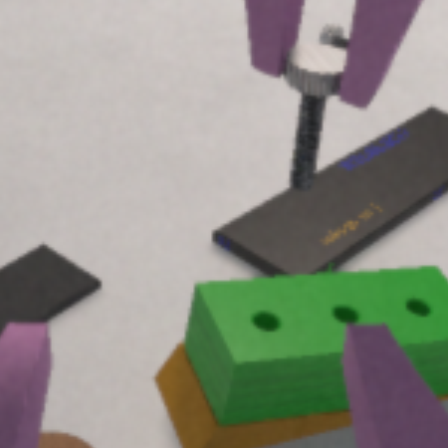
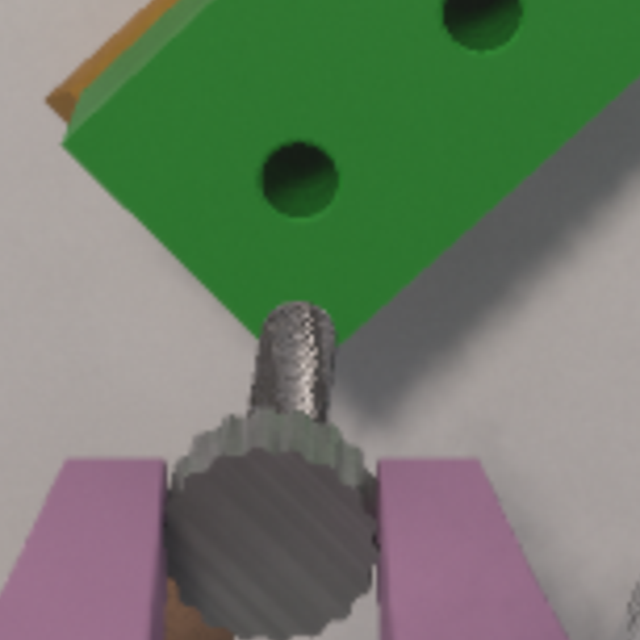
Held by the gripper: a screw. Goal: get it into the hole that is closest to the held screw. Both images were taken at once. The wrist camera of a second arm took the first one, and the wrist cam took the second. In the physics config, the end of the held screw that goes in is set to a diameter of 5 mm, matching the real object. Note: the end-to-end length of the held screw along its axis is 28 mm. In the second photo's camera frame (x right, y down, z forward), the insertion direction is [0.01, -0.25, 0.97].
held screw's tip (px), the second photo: [299, 334]
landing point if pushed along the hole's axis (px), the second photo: [300, 191]
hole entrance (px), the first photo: [266, 321]
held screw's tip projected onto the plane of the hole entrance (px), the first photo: [265, 323]
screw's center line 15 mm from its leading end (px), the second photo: [283, 440]
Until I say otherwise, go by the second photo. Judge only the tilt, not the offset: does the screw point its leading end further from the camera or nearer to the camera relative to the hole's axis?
nearer
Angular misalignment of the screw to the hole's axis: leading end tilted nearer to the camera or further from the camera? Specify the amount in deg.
6 degrees nearer
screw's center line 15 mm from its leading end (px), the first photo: [310, 118]
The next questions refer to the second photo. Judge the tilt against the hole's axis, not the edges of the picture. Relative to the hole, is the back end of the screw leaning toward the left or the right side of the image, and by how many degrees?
Toward the left side, 3 degrees
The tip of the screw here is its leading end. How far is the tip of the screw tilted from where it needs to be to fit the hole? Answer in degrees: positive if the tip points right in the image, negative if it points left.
+3°
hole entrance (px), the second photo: [299, 181]
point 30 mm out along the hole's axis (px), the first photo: [296, 203]
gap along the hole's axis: 35 mm
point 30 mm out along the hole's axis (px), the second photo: [297, 300]
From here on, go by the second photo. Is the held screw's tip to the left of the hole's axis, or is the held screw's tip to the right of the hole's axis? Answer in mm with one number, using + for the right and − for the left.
0
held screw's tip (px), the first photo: [300, 184]
